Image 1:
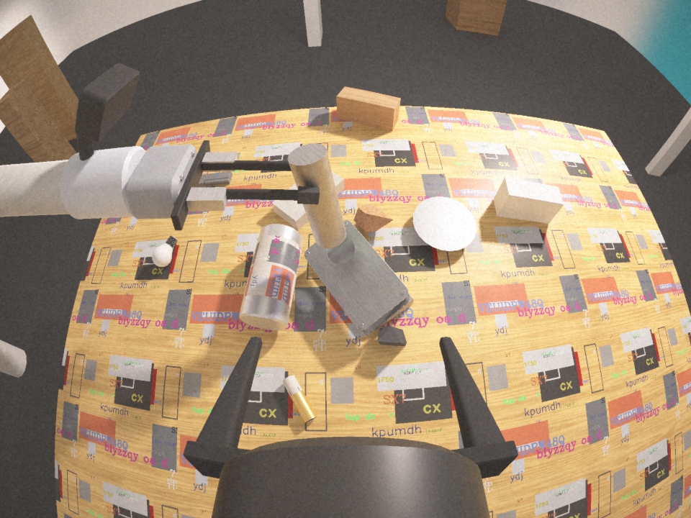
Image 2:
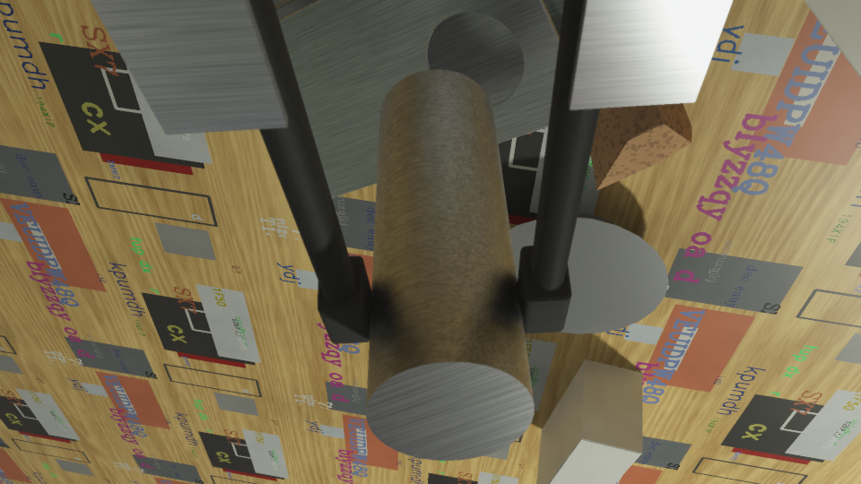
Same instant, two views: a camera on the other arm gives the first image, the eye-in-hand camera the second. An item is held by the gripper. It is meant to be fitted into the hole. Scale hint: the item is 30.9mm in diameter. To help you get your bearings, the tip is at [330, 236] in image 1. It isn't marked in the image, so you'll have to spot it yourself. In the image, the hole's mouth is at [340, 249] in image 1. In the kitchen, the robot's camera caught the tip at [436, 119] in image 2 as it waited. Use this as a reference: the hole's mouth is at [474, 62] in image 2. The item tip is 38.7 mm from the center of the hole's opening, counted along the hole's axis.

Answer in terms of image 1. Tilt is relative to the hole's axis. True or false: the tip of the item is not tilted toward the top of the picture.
True
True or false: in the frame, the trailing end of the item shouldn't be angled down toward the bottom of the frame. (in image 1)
False
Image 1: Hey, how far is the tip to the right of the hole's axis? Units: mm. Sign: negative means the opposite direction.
0.1
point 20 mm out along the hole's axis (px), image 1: [335, 243]
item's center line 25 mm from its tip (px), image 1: [325, 217]
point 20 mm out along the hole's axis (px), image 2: [456, 89]
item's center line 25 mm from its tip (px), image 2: [439, 177]
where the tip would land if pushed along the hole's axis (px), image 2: [473, 62]
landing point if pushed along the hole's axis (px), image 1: [340, 250]
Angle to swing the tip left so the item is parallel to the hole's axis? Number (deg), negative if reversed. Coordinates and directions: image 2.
-18
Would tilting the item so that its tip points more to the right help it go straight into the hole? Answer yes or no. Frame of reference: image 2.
yes
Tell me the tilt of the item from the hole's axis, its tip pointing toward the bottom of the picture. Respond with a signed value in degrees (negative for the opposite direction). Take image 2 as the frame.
-6
